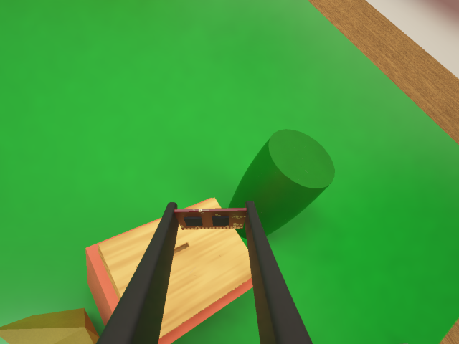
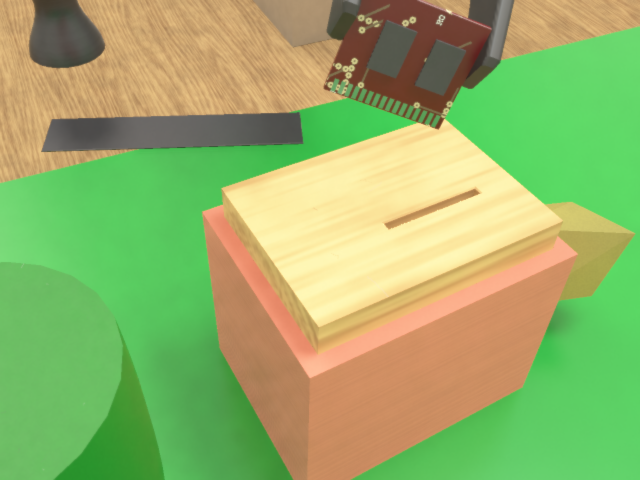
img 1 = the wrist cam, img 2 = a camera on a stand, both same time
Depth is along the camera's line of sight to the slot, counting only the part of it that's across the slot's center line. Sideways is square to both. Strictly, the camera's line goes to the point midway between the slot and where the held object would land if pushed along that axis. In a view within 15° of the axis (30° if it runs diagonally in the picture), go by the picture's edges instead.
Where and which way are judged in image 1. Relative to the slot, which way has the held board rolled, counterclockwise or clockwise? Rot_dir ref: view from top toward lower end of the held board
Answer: Clockwise
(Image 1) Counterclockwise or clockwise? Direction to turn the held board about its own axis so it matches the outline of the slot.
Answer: Counterclockwise
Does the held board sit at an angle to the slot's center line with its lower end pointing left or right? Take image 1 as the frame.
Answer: Right
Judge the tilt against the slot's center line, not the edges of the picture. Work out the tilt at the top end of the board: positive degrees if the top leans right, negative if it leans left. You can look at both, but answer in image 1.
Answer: -12°
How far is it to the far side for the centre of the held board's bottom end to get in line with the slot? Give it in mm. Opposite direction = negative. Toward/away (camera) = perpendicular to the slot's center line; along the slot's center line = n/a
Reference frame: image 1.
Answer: -12
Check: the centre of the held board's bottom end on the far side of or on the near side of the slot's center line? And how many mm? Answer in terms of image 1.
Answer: Far side, 12 mm
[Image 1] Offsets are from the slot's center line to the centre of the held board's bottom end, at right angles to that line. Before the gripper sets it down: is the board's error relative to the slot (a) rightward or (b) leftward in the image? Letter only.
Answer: a
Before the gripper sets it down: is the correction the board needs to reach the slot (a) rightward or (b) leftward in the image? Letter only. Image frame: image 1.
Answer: b
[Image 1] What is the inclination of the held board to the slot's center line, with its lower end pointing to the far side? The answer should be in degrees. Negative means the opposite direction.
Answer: 18
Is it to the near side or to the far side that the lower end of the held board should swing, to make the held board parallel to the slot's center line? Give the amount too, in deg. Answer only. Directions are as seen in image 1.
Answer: Near side, 18°
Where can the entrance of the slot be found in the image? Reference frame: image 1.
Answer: (164, 255)
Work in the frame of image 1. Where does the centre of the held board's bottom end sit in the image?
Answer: (212, 227)
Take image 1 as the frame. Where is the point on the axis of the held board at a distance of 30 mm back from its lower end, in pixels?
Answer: (210, 210)
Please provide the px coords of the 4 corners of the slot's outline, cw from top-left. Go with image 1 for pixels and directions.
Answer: (136, 266), (187, 242), (189, 246), (138, 270)
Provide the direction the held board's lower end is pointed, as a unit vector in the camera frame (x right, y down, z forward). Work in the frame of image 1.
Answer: [-0.02, 0.45, 0.89]
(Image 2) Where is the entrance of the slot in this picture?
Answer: (433, 207)
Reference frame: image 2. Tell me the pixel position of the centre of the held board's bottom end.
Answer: (381, 108)
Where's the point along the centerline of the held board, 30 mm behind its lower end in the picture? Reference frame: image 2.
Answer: (430, 5)
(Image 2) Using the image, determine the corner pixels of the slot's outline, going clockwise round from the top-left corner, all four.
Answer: (383, 222), (475, 187), (480, 192), (389, 228)
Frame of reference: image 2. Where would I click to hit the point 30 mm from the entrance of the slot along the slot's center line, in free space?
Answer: (448, 129)
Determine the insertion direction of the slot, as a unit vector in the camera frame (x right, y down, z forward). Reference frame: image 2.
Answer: [-0.02, 0.71, 0.71]
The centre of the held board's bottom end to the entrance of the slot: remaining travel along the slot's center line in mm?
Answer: 39 mm
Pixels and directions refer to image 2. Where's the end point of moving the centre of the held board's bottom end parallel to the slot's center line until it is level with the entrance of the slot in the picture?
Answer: (370, 212)
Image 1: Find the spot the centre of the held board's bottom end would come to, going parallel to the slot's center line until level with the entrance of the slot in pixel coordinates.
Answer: (195, 252)
